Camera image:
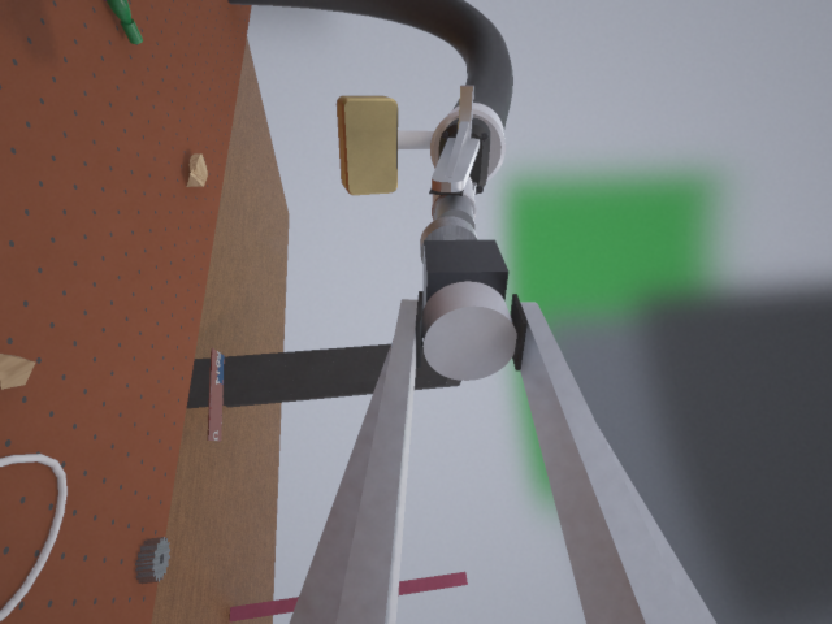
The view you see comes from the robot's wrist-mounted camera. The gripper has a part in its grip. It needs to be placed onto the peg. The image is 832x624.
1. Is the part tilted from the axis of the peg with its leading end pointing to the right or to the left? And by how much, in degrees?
5 degrees left

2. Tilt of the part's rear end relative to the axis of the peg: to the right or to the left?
right

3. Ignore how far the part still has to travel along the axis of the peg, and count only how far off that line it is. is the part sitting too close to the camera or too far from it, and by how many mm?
too close to the camera, 4.3 mm

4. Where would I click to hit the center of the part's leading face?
[448, 243]

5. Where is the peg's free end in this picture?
[454, 229]

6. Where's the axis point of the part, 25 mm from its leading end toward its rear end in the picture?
[455, 277]

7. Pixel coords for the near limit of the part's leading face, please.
[447, 216]

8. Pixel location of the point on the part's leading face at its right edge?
[477, 240]

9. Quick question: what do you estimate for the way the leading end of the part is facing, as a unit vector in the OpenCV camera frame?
[-0.03, -0.54, 0.84]

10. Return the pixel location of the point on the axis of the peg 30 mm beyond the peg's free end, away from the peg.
[457, 263]

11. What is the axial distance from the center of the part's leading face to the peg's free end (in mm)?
22.5

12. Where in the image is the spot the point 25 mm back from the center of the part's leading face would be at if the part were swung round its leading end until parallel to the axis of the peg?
[449, 277]

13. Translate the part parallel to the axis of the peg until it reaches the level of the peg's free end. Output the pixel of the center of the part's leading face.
[447, 219]
